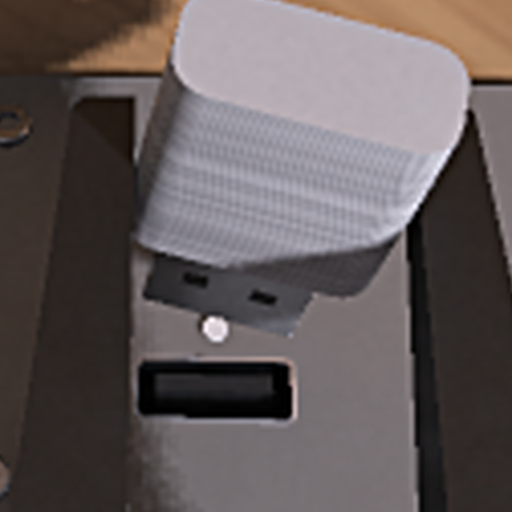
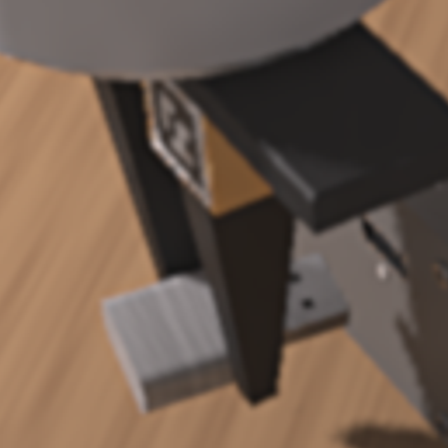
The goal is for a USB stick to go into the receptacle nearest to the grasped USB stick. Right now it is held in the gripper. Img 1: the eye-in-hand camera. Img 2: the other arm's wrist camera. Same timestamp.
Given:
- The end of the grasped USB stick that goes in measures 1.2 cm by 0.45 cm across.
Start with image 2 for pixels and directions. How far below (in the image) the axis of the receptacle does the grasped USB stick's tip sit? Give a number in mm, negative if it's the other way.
3

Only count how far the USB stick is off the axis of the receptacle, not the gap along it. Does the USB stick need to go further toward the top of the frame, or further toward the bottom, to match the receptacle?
Further toward the top
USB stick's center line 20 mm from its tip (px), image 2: (212, 328)

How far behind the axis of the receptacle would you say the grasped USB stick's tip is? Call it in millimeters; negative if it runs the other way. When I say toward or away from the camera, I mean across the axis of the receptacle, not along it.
3

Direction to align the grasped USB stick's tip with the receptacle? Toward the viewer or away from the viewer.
toward
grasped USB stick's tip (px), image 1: (220, 294)

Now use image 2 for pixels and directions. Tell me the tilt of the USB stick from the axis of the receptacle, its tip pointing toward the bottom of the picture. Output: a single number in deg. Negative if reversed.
6

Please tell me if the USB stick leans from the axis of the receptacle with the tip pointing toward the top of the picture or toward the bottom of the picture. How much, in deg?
down, 6°

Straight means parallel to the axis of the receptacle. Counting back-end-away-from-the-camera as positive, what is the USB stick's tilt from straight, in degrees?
6 degrees

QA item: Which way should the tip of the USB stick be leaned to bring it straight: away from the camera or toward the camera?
The tip should be leaned 6° away from the camera.
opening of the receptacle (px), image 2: (382, 245)
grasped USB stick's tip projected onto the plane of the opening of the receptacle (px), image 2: (383, 267)
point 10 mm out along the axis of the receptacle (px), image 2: (327, 270)

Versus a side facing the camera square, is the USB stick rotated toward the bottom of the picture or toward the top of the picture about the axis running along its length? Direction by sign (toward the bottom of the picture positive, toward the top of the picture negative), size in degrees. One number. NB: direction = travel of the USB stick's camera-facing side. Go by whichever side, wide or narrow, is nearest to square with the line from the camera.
-34

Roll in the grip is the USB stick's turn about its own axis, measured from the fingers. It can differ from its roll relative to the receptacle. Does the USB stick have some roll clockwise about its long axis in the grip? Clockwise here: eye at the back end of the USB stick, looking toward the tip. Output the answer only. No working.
yes
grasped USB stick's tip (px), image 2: (335, 288)
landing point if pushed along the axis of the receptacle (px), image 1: (215, 338)

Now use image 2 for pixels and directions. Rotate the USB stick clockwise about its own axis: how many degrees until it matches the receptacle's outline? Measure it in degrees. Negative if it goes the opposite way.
-11

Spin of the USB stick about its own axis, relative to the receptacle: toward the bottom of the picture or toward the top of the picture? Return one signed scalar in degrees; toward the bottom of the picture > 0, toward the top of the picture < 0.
11
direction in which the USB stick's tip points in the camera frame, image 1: [-0.13, 0.50, 0.86]
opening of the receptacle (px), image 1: (215, 389)
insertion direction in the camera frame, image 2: [0.81, -0.36, 0.46]
